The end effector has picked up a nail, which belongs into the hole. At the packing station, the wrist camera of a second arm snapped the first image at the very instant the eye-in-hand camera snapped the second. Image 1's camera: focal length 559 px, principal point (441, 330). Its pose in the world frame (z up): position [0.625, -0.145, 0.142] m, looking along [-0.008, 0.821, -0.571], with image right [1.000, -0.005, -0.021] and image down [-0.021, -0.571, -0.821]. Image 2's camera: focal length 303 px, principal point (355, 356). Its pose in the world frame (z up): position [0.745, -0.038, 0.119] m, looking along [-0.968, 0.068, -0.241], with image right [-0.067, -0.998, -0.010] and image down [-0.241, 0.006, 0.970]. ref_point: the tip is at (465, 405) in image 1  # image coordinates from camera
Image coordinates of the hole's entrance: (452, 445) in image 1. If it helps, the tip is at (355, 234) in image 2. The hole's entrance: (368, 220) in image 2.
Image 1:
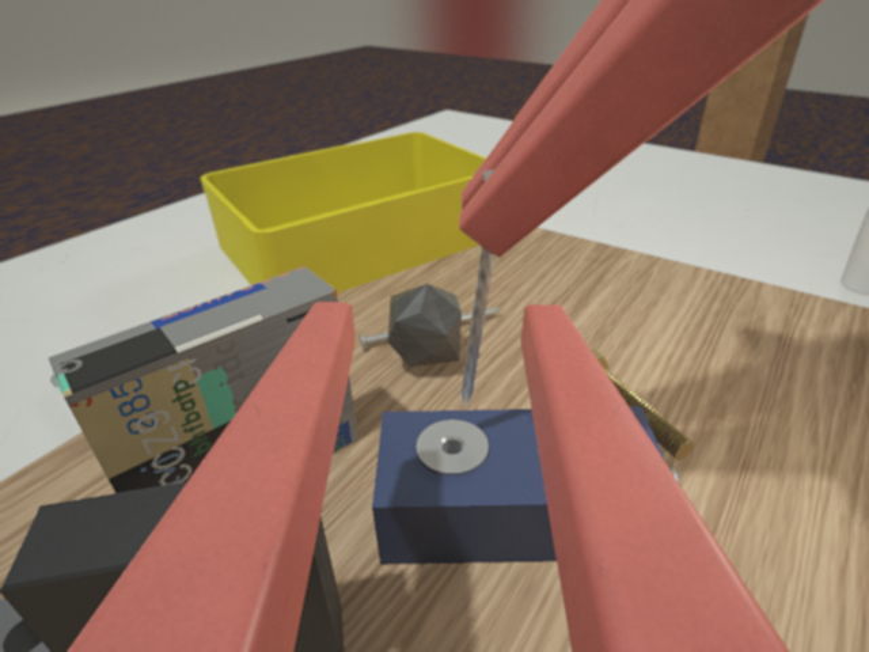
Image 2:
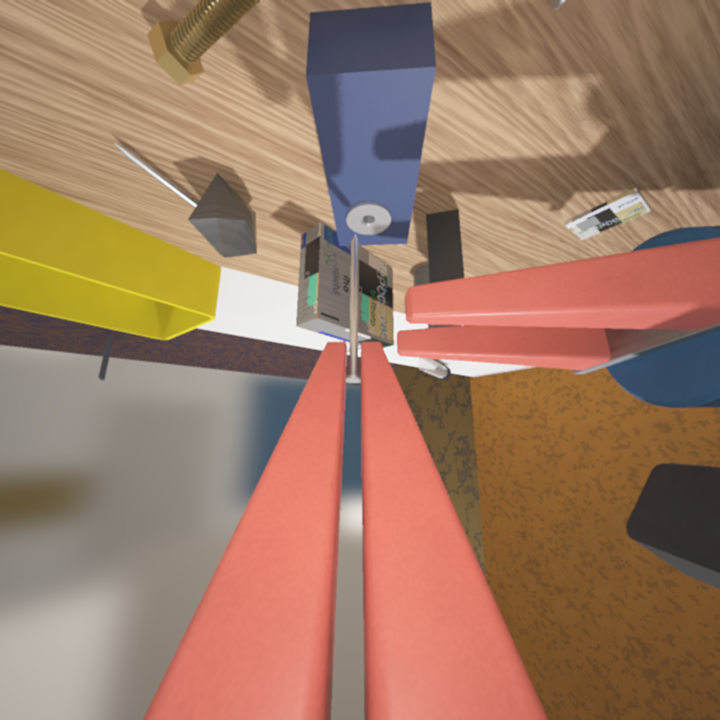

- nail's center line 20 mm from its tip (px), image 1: (473, 348)
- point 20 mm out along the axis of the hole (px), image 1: (451, 390)
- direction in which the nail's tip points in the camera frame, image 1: [-0.09, 0.81, 0.58]
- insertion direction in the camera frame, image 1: [0.02, 0.82, 0.57]
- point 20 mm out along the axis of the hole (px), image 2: (368, 260)
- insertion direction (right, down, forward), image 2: [0.01, -0.97, 0.24]
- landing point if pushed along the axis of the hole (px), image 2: (355, 215)
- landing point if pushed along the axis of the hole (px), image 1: (464, 429)
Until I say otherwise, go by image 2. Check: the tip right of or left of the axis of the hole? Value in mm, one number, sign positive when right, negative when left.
-6.0
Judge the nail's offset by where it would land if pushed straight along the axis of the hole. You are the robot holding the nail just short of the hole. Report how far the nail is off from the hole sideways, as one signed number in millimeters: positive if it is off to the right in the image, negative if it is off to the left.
-6.0 mm
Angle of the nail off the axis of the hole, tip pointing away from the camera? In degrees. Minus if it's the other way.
6.3
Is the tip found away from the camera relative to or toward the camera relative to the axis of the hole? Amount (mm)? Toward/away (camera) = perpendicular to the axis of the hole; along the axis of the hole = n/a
toward, 3.5 mm
